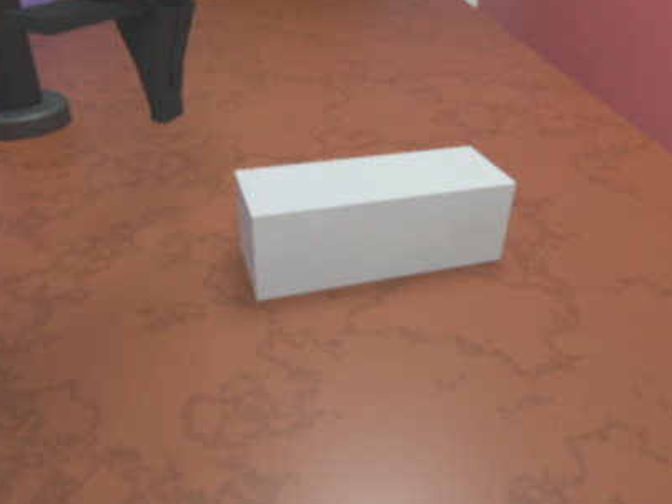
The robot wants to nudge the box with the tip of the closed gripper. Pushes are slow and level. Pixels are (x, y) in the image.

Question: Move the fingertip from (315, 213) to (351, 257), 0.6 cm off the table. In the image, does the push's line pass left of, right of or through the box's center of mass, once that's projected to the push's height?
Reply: Left of it

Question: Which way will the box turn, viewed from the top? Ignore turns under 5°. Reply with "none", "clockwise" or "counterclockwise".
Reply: counterclockwise
